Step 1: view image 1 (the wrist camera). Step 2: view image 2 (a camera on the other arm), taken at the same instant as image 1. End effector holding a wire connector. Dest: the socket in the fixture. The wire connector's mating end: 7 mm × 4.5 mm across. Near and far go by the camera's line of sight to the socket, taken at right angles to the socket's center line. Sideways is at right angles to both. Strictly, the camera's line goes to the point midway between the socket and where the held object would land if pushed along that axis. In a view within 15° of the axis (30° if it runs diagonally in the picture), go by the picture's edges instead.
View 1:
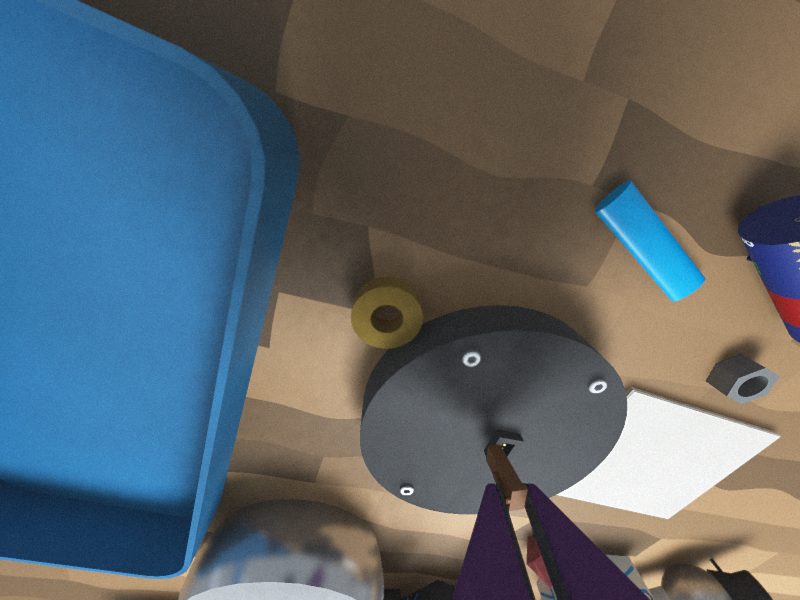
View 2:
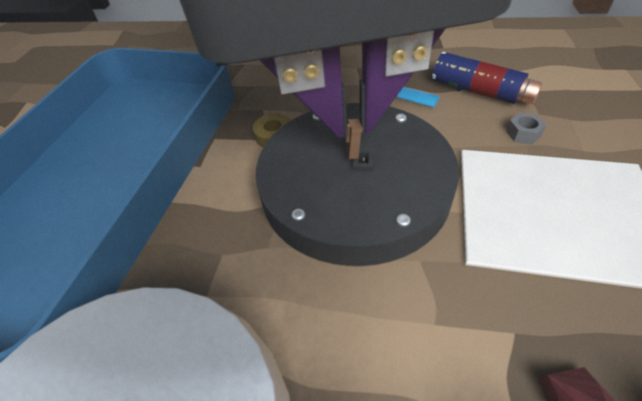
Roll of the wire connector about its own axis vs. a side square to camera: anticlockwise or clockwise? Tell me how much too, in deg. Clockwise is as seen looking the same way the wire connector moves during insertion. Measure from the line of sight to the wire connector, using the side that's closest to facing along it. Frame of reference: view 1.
clockwise, 26 degrees
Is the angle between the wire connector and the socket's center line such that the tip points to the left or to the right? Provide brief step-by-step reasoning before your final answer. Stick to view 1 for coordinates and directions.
Tip at (492, 451)
10 mm back along its center line: (506, 477)
If it were straight, that would be at (502, 480)
The difference has a component of 4.4 px to the right
At about 3.08 px/mm, that's 4.4 / 3.08 = 1.4 mm
Its tail end leans asin(1.4 / 10) = 8° that way, so its tip points to the left
=> left
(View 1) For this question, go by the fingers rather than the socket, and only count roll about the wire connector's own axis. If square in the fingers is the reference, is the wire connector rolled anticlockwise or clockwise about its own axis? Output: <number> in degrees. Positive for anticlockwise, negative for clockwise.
+1
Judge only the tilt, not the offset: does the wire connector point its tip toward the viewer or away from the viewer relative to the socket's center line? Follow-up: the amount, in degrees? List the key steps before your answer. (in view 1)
If it were straight, the wire connector would be seen about 57° from end-on
It's seen about 54° from end-on
Its tail end leans 57 - 54 = 3° toward the viewer, so its tip points away from the viewer
=> away, 3 degrees
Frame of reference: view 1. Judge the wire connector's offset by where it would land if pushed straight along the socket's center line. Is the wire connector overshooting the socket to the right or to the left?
left
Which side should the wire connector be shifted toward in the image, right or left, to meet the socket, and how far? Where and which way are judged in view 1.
Right, 4.4 mm
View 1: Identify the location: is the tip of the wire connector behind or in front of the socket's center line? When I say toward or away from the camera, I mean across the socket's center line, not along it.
in front
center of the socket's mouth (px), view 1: (504, 450)
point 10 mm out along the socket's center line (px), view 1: (515, 478)
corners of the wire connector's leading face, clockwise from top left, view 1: (487, 445), (499, 443), (497, 458), (485, 459)
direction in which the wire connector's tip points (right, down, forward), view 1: [-0.13, -0.32, 0.94]
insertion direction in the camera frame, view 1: [-0.03, -0.43, 0.90]
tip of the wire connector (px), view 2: (352, 154)
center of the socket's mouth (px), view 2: (363, 157)
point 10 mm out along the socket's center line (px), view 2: (364, 142)
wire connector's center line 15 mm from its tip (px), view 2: (354, 128)
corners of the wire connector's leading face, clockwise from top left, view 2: (346, 151), (355, 150), (358, 158), (349, 159)
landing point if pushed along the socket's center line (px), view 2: (352, 157)
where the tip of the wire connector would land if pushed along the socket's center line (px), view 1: (491, 447)
